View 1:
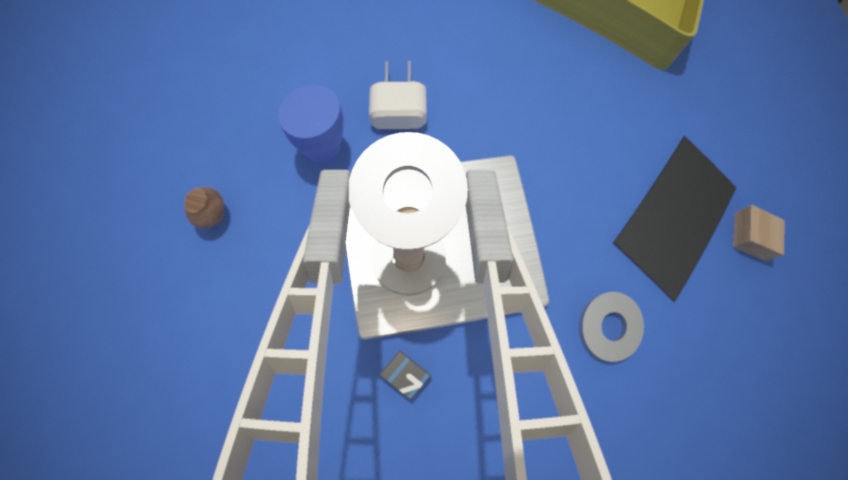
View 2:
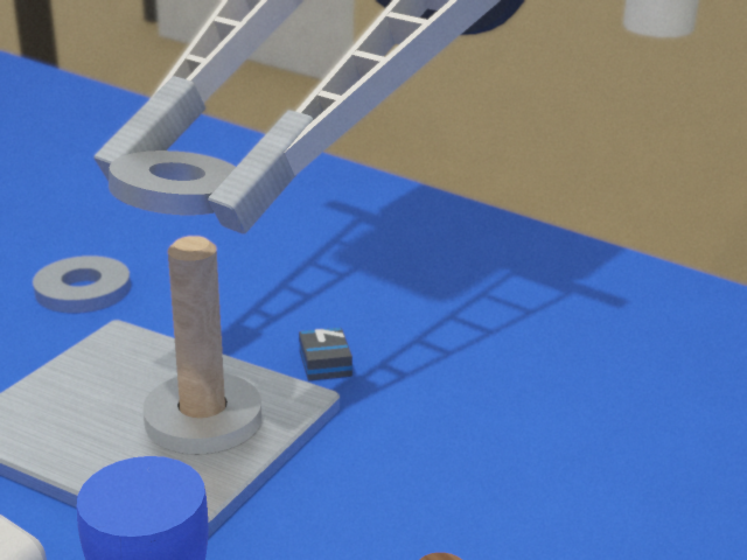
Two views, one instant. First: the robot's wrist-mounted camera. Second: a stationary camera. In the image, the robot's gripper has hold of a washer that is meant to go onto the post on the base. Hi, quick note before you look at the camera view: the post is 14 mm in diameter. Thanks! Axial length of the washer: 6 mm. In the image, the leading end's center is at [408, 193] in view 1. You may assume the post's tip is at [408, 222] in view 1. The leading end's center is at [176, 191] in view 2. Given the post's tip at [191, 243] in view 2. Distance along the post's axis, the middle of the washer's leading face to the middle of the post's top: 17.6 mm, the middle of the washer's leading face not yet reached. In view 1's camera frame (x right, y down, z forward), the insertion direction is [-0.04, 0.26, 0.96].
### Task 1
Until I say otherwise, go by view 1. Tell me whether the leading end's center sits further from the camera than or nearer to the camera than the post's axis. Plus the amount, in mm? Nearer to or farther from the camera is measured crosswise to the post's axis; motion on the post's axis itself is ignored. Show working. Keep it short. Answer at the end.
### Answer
View 1: leading end at [408, 193], post at [408, 222]
View 2: leading end at [176, 191], post at [191, 243]
Let g be the gap along the axis, d the offset away from view 1's camera, and s the offset to the right in view 1
s ≈ 0.0 mm
In view 1 it looks 9.3 mm out along the axis: 0.29 g + 0.96 d = 9.3
In view 2 it looks 14.6 mm out along the axis: 0.9 g - 0.29 d + 0.32 s = 14.6
Solving: g = 17.6 mm, d = 4.4 mm
Final answer: further, 4.4 mm
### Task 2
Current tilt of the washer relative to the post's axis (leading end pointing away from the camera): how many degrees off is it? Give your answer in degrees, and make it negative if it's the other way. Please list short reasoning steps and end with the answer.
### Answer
Leading end at [408, 193]
10 mm back along its center line: [407, 185]
If it were straight, that would be at [408, 181]
The difference has a component of 4.2 px nearer to the camera
At about 3.13 px/mm, that's 4.2 / 3.13 = 1.3 mm
Its tail end leans asin(1.3 / 10) = 7° that way, so its leading end points further from the camera
Final answer: 7
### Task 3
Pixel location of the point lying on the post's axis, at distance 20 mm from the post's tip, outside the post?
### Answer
[408, 204]
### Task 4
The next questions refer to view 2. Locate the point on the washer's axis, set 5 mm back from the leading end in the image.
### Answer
[177, 174]
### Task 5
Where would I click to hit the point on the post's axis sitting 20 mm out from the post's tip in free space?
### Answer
[187, 179]
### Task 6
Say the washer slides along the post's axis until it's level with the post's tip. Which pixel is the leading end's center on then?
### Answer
[180, 248]
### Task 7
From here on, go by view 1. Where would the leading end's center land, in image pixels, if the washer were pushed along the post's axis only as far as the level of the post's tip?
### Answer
[408, 210]
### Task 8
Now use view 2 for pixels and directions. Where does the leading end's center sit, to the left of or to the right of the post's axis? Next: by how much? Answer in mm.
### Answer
left, 3.4 mm
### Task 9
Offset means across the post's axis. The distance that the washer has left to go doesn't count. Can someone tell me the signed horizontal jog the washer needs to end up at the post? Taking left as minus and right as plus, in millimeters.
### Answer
+3.4 mm
